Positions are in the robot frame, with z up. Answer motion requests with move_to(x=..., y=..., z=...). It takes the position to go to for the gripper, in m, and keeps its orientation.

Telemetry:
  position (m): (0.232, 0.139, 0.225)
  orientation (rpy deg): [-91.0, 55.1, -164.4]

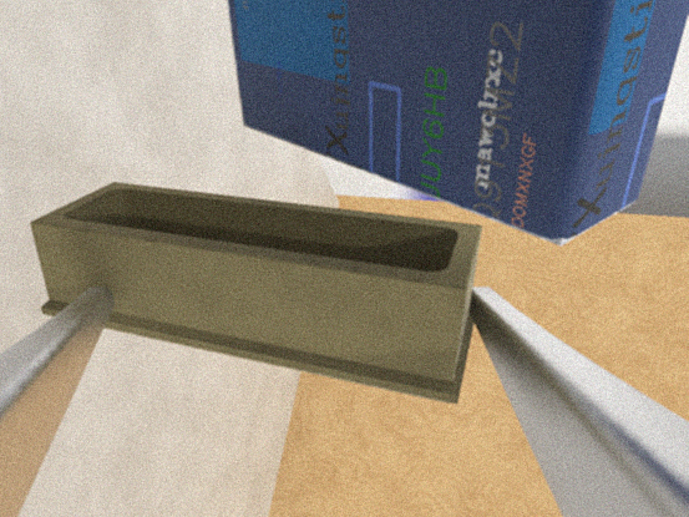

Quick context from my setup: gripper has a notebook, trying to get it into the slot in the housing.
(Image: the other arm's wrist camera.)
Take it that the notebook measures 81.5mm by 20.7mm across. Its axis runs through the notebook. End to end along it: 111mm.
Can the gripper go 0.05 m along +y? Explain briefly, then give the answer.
Now at (0.232, 0.139, 0.225)
Move by (0.000, 0.050, 0.000)
x: 0.232 + 0.000 = 0.232
y: 0.139 + 0.050 = 0.189
z: 0.225 + 0.000 = 0.225
Answer: move_to(x=0.232, y=0.189, z=0.225)
